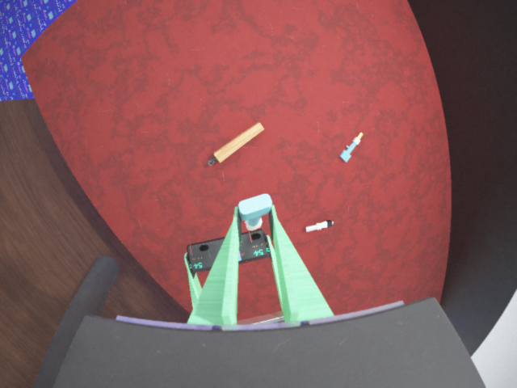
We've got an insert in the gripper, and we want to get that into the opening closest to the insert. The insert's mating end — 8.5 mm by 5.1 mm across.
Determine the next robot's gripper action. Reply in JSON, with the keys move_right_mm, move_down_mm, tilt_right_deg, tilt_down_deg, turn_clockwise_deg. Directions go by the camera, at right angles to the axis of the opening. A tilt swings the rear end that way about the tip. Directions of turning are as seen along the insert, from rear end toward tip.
{"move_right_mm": 2.8, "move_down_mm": 7.3, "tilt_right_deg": -3, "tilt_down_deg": 1, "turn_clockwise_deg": 6}
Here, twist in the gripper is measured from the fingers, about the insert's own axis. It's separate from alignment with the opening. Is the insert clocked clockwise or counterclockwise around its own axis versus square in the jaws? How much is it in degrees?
Can't tell exactly from this view: somewhere between 1.0° clockwise and 27.0° counterclockwise. A closer look or another angle would help.
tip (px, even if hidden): [252, 227]
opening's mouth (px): [255, 236]
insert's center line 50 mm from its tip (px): [254, 213]
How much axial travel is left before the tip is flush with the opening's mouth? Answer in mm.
Can't tell exactly from nearly end-on: roughly 1 to 25 mm. A side view would settle it.
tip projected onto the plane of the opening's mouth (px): [253, 229]
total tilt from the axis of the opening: 2.6°
